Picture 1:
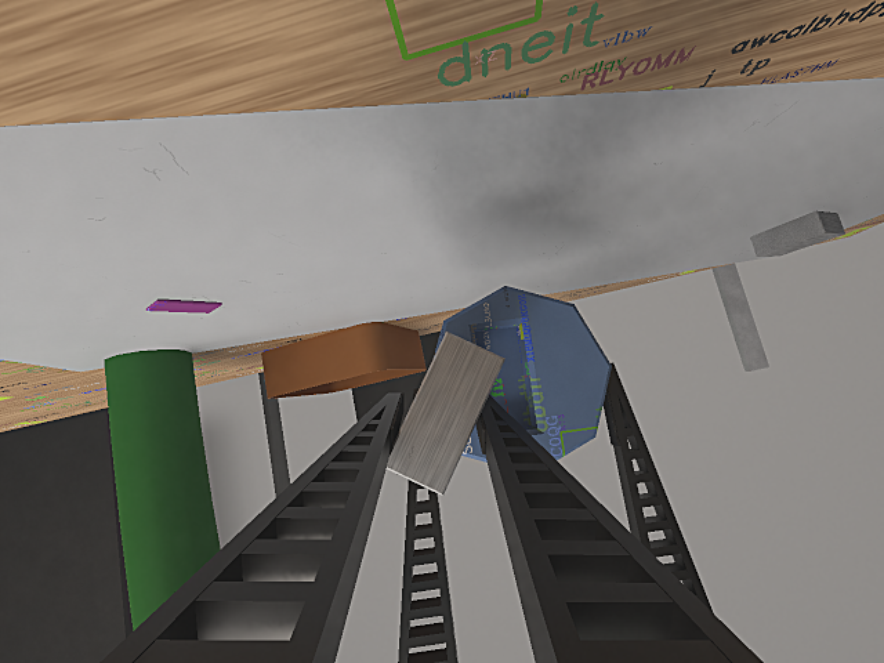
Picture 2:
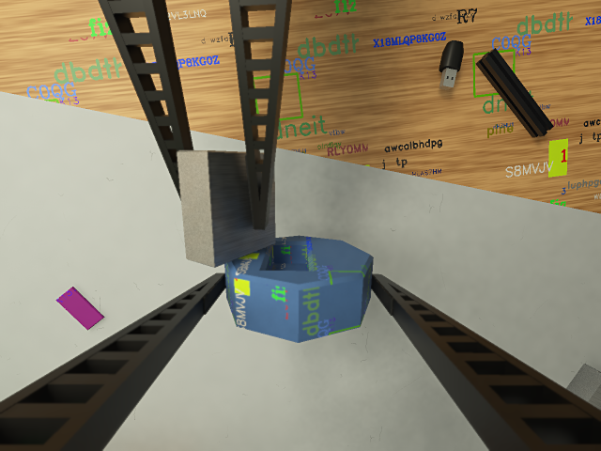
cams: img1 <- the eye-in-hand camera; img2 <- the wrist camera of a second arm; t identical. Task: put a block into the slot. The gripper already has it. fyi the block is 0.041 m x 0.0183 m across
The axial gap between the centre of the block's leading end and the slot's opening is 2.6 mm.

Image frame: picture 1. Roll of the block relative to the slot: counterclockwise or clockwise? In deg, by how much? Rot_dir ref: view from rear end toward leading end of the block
32.6° clockwise
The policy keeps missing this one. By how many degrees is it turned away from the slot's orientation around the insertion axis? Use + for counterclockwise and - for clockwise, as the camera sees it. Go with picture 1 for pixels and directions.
-32.6°
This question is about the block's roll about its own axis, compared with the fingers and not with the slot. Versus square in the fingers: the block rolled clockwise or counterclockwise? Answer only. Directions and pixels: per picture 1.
Clockwise
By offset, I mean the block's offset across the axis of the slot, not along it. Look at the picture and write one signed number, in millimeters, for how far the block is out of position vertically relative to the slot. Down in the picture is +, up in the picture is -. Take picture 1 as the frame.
+8.7 mm
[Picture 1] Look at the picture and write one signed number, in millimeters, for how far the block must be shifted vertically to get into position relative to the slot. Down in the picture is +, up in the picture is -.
-8.7 mm
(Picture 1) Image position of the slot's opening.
(506, 378)
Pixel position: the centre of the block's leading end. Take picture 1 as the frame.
(443, 401)
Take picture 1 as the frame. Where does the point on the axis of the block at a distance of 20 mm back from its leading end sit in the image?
(443, 405)
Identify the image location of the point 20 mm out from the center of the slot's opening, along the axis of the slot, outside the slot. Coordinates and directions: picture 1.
(515, 379)
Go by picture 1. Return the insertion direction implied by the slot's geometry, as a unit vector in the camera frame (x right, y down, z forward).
[-0.01, 0.10, 1.00]
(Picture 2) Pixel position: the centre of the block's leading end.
(234, 251)
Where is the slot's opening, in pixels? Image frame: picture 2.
(288, 253)
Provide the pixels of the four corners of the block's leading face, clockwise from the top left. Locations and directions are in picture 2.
(188, 259), (249, 239), (274, 244), (214, 267)
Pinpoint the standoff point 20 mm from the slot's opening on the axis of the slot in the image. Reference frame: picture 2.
(288, 214)
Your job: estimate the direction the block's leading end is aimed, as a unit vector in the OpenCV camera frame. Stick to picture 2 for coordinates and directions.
[-0.01, 0.97, 0.23]
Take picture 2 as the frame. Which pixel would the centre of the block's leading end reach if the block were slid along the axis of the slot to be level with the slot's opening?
(235, 256)
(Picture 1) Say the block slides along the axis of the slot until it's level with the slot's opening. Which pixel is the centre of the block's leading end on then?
(443, 401)
